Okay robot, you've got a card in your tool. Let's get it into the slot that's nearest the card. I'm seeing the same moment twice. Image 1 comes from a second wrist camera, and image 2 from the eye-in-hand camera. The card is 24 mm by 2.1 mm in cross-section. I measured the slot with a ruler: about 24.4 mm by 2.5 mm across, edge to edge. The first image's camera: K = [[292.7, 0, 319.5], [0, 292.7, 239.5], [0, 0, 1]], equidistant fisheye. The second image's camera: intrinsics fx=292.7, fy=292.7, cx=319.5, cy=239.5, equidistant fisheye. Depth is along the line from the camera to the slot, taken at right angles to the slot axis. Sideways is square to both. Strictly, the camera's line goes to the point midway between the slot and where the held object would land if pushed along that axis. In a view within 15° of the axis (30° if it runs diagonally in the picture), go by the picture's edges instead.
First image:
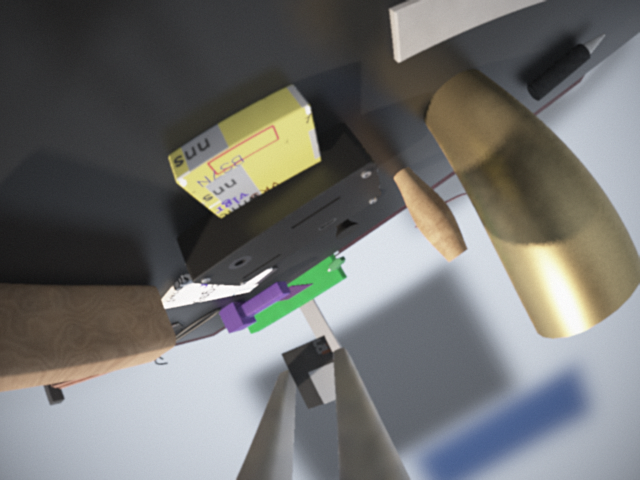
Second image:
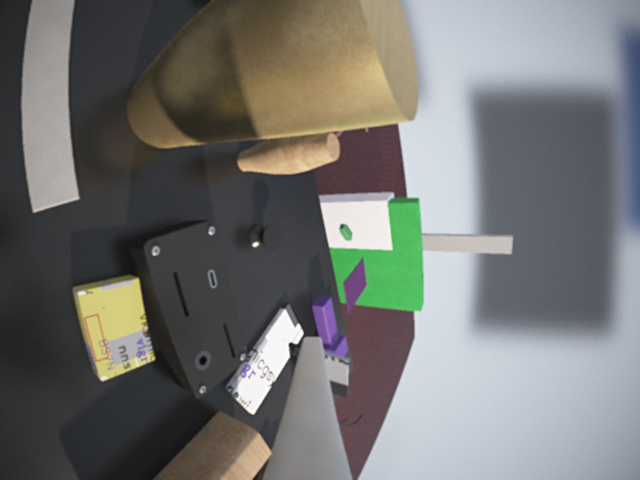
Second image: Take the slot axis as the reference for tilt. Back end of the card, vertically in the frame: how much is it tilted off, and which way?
3°, down
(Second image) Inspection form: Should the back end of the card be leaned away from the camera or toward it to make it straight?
The back end should be leaned 3° toward the camera.
